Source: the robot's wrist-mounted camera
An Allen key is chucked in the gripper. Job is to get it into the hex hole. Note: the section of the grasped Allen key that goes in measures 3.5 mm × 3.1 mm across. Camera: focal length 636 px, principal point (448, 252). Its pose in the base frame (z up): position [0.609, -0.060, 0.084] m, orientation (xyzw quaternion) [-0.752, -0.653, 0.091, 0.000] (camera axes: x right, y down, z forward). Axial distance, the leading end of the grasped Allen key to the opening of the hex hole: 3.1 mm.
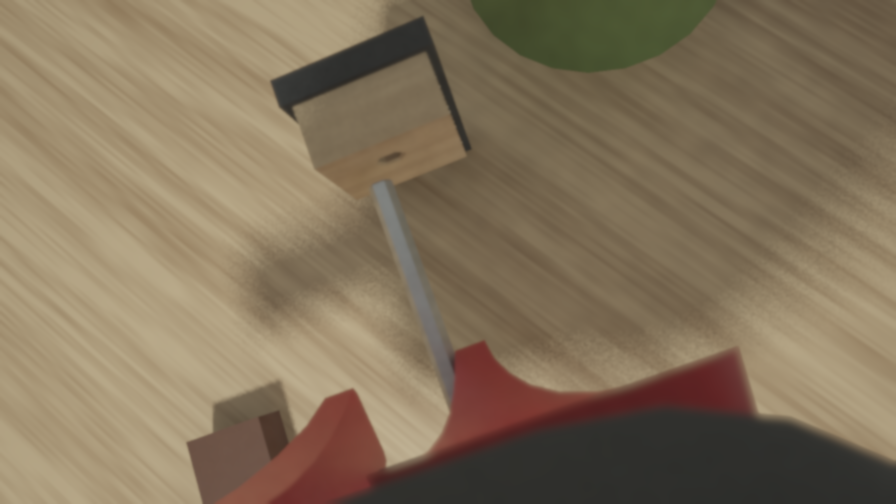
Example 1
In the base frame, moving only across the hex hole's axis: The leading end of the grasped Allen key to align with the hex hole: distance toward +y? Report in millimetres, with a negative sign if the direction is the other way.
3
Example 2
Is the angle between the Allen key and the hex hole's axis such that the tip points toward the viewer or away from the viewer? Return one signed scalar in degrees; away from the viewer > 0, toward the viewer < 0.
-4
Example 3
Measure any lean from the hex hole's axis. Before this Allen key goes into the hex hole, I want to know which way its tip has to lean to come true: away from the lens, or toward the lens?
Away from the lens
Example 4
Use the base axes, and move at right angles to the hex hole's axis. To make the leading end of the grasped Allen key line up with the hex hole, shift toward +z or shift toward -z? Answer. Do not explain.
-z
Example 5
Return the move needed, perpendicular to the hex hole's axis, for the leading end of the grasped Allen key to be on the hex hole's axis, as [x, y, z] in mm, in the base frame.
[-0.6, 2.5, -1.1]
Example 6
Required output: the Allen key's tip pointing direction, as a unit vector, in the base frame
[-0.97, -0.21, 0.07]
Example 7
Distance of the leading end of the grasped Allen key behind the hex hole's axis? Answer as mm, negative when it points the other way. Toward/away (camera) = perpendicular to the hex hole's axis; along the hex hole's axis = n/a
-1
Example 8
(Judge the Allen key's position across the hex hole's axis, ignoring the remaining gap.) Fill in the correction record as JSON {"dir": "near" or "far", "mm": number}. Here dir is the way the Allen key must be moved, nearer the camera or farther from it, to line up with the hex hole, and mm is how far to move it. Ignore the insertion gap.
{"dir": "far", "mm": 1}
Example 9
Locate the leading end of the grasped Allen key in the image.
(379, 183)
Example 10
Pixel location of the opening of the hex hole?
(390, 158)
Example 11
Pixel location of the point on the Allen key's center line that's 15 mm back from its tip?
(415, 281)
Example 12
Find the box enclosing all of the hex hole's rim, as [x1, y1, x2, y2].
[378, 153, 403, 164]
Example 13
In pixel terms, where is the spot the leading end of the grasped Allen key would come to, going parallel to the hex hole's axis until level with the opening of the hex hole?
(372, 163)
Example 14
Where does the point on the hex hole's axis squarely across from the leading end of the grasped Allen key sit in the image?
(398, 178)
